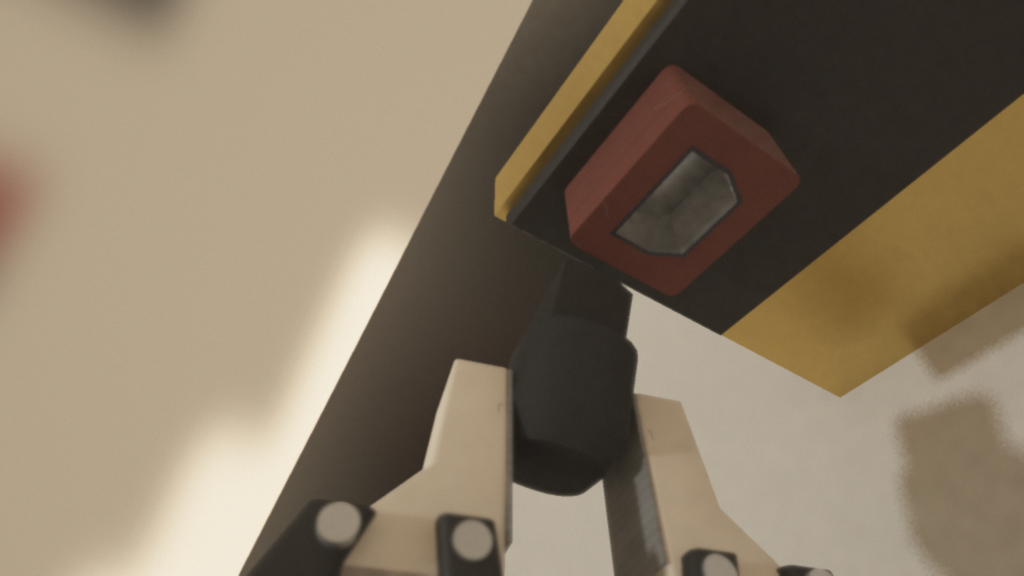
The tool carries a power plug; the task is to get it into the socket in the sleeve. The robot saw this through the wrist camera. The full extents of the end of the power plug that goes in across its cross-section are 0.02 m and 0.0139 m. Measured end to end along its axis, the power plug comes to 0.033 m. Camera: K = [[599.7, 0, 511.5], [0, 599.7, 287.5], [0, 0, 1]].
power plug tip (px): [583, 300]
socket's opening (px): [681, 211]
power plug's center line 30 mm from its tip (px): [551, 449]
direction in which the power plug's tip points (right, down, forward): [0.24, -0.77, 0.59]
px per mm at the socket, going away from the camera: 4.4
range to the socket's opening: 11.5 cm
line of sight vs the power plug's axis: 53.2°
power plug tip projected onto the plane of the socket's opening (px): [579, 269]
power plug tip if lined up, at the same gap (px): [692, 241]
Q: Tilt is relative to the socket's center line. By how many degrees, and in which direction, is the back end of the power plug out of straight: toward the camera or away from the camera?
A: 6.1°, away from the camera
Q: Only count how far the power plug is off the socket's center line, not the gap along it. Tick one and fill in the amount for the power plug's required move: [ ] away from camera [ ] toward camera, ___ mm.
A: Toward camera, 7.5 mm
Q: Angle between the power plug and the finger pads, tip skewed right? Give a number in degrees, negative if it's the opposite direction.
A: 10.3
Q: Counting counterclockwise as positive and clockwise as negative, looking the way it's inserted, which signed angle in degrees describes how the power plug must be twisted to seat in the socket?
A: -16.7°
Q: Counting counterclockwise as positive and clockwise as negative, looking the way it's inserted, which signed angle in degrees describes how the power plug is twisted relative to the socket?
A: 16.7°
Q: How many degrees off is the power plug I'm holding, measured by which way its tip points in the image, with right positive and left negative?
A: 16.9°
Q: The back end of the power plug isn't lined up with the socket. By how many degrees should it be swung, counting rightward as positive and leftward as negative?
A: +16.9°
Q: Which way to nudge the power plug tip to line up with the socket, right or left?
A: right
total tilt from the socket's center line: 17.9°
